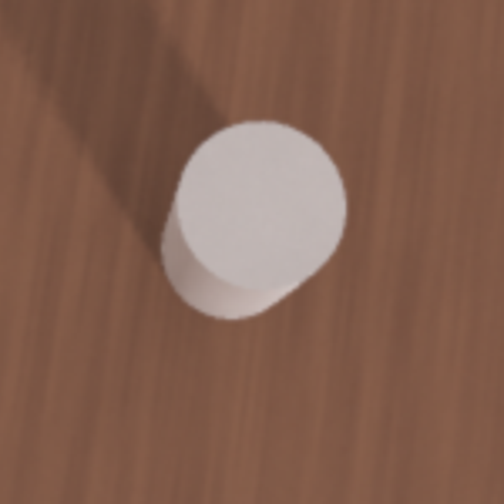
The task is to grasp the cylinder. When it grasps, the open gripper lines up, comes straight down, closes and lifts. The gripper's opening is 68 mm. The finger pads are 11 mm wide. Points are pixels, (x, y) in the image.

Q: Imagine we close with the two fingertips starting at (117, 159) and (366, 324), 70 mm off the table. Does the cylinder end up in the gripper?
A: Yes.
